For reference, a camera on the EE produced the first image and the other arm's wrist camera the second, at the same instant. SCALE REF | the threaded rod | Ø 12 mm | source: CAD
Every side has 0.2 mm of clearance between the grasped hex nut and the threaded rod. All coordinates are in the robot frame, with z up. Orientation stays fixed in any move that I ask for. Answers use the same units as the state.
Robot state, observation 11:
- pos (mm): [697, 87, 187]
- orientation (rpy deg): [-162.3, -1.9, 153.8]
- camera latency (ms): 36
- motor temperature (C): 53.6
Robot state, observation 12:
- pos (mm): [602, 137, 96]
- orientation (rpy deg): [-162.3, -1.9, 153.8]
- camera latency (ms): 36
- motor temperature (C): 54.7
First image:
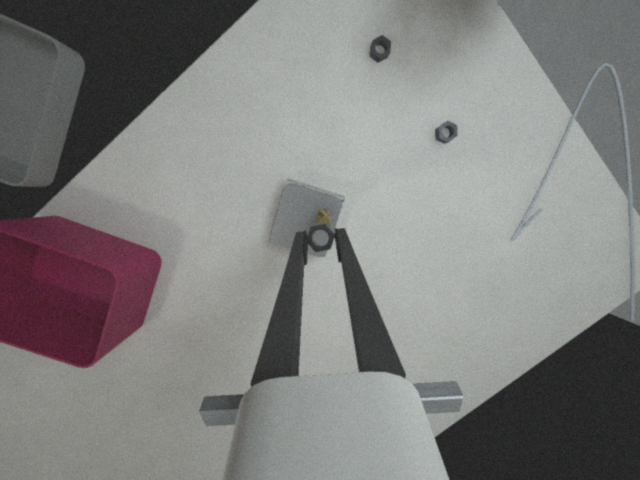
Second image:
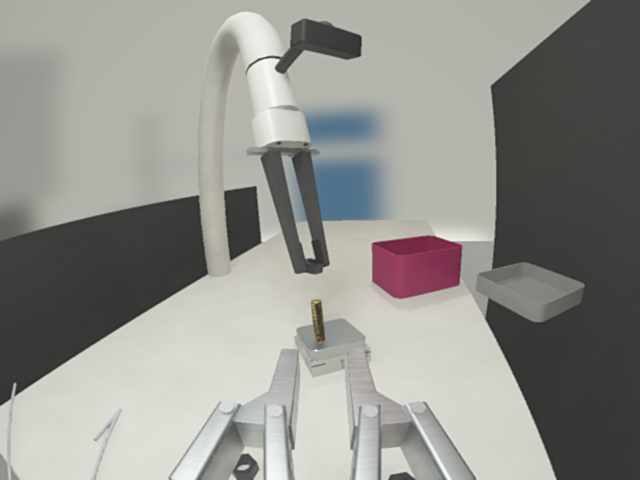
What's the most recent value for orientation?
[-162.3, -1.9, 153.8]
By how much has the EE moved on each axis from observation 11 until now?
[-95, 50, -91]
